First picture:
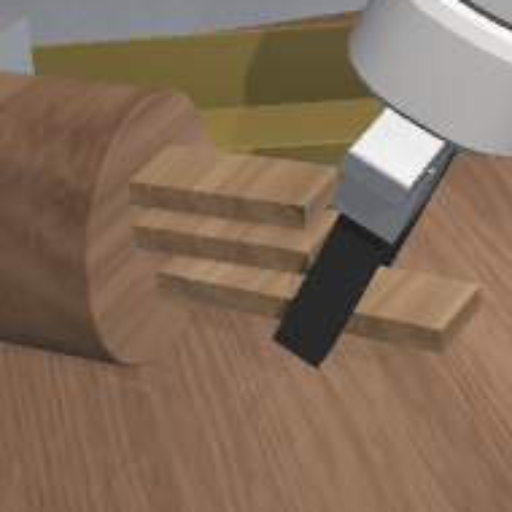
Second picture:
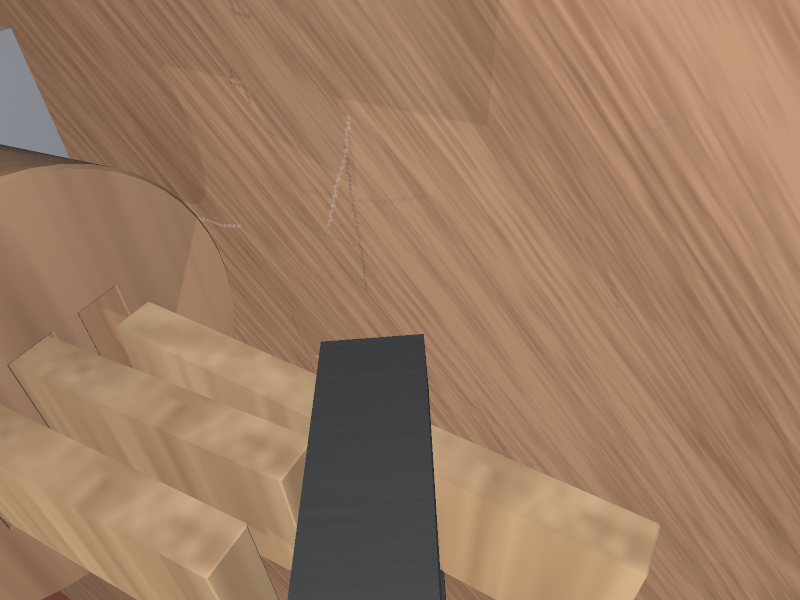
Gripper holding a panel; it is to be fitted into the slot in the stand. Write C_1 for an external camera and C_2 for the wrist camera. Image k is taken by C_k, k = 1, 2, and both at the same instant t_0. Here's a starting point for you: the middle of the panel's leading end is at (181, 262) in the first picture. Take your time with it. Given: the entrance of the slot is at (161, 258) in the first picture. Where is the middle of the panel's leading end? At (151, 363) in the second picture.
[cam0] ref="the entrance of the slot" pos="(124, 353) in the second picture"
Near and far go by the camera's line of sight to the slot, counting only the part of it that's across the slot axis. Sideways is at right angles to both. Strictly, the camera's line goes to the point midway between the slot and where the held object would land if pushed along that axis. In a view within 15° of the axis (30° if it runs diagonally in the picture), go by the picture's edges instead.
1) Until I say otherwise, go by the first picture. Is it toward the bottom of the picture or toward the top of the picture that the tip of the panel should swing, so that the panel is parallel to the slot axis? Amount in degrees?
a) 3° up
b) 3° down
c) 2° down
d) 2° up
c

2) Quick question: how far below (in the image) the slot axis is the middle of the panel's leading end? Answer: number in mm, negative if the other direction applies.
0

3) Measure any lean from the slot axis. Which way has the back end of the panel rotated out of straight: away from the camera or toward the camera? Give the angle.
Toward the camera, 5°

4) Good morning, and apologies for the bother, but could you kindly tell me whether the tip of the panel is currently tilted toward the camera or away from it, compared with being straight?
Away

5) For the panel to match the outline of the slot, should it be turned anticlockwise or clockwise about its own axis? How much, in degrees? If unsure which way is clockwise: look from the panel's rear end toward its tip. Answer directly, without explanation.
0°

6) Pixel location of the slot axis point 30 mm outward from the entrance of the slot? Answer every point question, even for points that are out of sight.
(270, 276)

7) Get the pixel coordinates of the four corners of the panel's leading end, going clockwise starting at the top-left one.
(156, 271), (203, 232), (205, 254), (160, 294)

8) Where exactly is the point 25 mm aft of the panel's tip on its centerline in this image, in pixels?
(269, 280)

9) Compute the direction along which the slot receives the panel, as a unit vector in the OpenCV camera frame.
[-0.90, -0.09, 0.43]

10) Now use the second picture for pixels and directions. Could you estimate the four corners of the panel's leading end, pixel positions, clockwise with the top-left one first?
(114, 326), (147, 301), (181, 393), (154, 419)

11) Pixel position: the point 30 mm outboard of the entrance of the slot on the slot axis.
(272, 408)

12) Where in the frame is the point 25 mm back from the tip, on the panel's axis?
(277, 424)

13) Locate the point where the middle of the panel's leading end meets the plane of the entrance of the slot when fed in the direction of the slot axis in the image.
(125, 353)

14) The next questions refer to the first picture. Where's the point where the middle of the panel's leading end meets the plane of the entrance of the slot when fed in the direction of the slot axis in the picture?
(160, 259)
